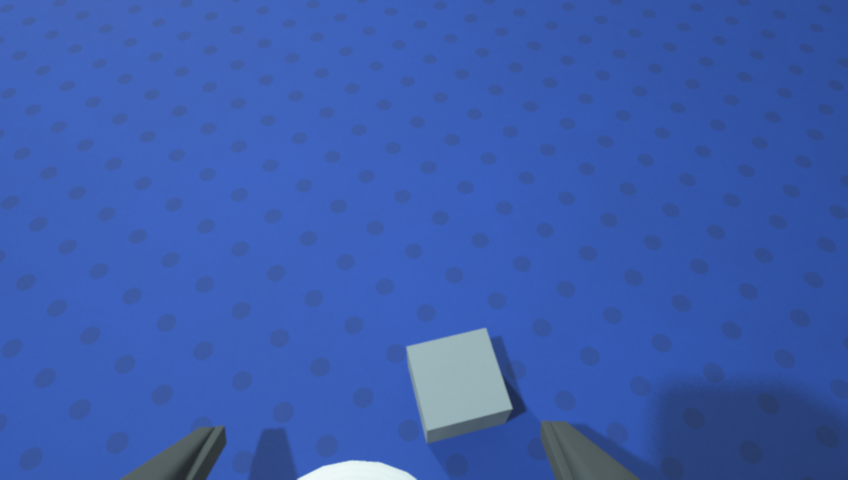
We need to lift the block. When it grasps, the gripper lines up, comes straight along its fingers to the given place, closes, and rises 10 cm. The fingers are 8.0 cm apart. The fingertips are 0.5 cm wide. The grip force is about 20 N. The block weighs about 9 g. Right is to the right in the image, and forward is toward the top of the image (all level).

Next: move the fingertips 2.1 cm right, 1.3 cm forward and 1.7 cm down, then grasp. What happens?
It's held firmly, and lifts cleanly.
